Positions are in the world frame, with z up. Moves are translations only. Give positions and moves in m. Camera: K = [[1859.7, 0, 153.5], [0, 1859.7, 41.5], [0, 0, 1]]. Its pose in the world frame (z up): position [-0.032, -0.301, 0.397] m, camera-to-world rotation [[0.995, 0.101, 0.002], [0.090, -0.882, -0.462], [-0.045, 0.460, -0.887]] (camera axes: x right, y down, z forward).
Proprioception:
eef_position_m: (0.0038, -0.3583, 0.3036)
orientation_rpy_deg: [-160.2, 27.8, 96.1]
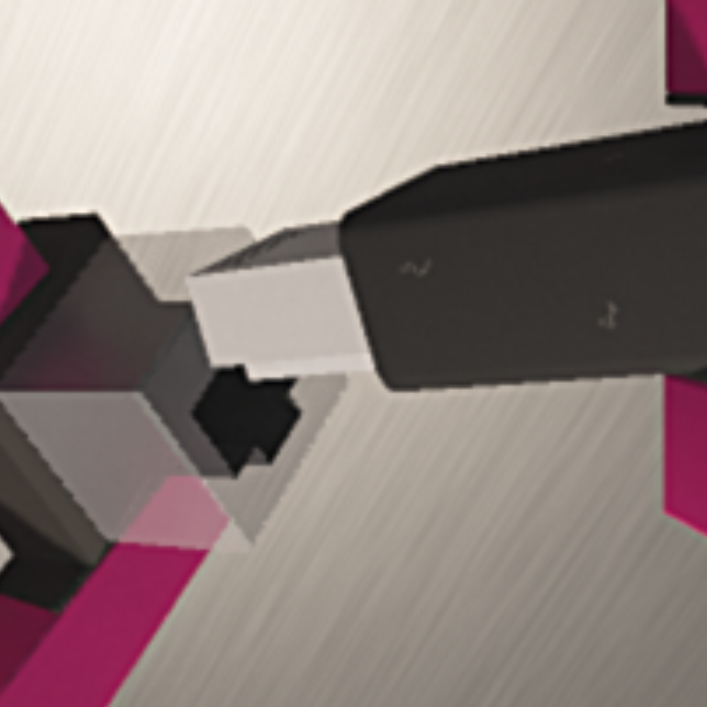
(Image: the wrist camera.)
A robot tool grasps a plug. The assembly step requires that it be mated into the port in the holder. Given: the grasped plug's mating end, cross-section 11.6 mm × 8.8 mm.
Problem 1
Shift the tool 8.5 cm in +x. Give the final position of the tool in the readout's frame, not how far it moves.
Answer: (0.0888, -0.3583, 0.3036)
